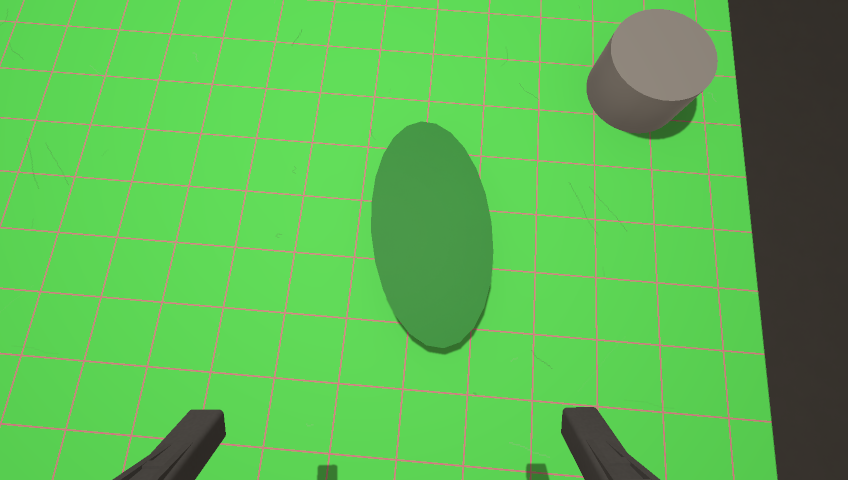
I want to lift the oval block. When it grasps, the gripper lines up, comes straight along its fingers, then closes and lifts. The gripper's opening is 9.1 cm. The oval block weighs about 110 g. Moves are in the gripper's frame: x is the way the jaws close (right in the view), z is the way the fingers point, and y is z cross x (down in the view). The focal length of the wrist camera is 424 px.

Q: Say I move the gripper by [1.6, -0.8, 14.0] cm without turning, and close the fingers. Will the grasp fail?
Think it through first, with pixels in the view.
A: Open fingertips: [358, 265] and [512, 264]
Their height above the table: 2.1 cm
Way in: clear.
Between the pads: nothing. They close 0.6 cm short of it.
Answer: Yes

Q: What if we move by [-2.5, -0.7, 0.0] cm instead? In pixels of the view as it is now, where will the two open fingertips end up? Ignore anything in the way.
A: [130, 398] and [470, 396]
